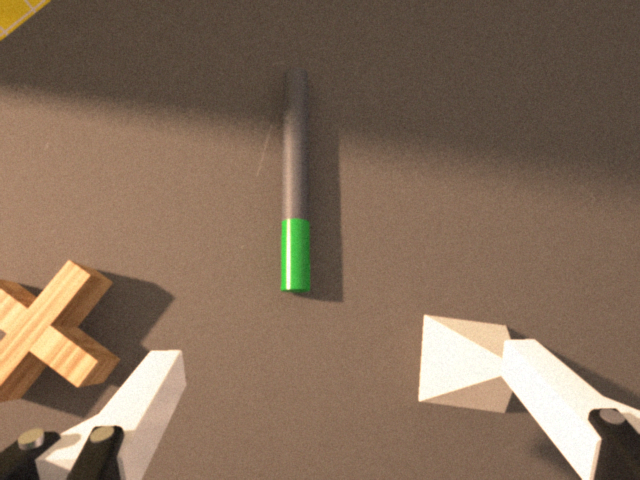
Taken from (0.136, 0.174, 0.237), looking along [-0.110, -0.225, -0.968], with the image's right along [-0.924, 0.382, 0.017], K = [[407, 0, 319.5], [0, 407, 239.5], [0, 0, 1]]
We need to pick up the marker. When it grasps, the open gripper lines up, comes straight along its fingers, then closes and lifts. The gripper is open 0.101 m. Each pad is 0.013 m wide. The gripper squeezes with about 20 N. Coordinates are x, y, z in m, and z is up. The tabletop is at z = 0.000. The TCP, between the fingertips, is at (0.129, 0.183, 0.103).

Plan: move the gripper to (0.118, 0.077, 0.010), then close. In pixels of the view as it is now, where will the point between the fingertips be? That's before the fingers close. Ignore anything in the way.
(279, 178)

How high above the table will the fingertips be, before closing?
0.010 m

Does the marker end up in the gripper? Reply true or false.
true

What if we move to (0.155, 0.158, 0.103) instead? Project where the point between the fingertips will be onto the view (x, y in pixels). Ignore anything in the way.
(240, 320)

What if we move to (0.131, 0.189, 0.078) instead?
(340, 378)

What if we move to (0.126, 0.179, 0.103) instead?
(348, 346)

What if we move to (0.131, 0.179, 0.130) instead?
(338, 356)
